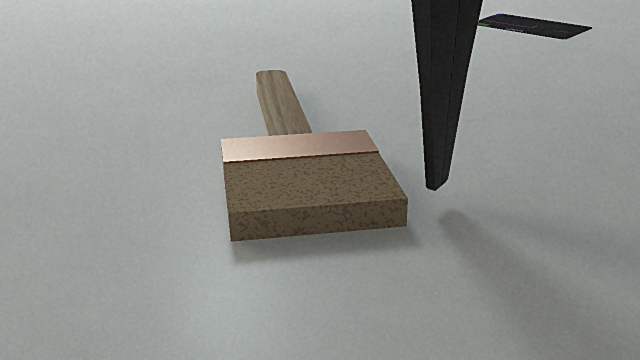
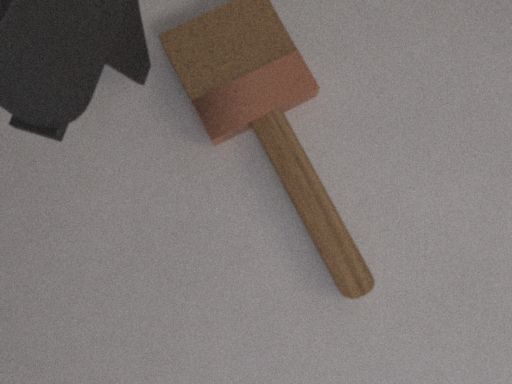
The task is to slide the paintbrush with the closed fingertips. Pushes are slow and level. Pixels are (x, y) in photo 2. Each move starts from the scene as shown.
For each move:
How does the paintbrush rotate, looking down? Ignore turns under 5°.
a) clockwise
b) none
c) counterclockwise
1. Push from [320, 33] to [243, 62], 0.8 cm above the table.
c
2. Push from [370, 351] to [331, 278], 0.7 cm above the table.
b
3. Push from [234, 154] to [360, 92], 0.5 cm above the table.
c
